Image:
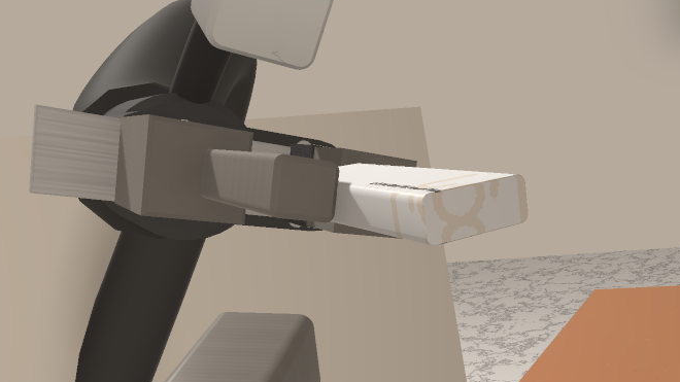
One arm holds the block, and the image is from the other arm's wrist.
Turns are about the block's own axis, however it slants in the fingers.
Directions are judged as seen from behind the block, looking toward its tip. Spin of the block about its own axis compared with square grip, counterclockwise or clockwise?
Clockwise

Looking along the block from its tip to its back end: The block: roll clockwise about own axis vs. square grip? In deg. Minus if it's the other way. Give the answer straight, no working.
-17

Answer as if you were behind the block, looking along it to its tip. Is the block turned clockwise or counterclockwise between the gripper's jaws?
Clockwise
